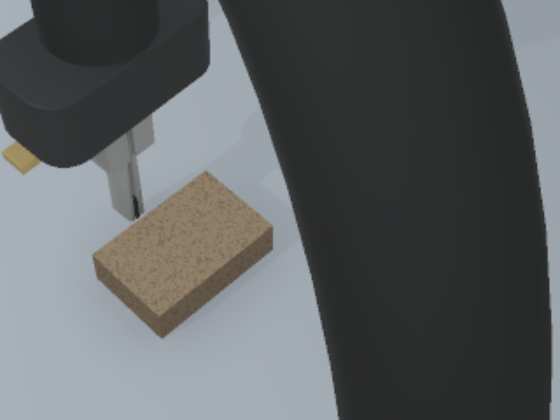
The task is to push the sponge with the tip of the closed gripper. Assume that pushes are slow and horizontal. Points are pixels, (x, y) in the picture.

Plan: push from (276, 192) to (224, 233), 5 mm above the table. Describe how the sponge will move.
It slides along with almost no turn.
